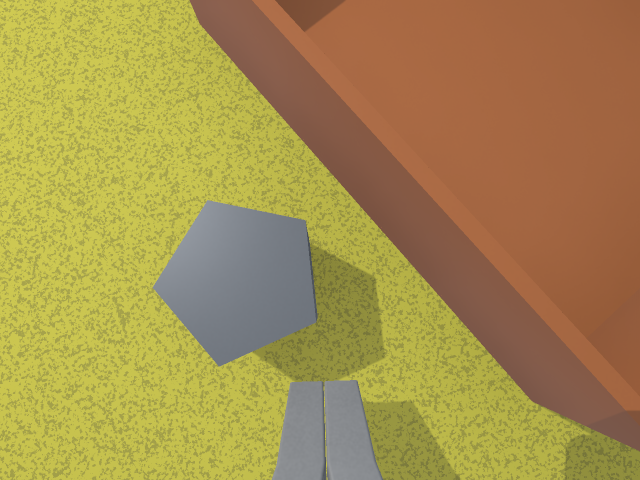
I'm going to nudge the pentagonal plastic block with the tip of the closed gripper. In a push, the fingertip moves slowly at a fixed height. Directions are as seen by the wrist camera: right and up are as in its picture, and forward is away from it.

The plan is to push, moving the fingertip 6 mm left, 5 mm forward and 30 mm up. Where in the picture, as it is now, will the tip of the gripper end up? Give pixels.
(300, 274)

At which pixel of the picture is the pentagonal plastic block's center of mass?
(253, 282)

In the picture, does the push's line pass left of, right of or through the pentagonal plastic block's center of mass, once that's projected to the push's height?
Right of it

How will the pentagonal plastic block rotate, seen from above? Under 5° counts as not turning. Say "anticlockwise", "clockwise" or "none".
anticlockwise
